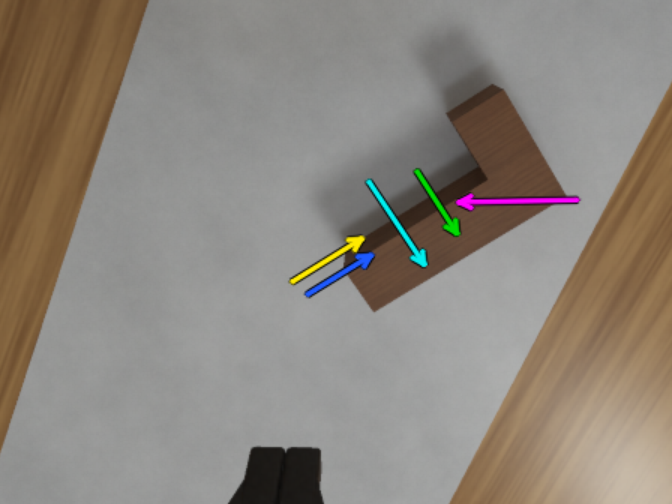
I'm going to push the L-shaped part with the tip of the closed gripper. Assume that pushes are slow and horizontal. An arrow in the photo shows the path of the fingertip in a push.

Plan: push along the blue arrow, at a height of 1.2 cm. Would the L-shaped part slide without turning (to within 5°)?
Yes
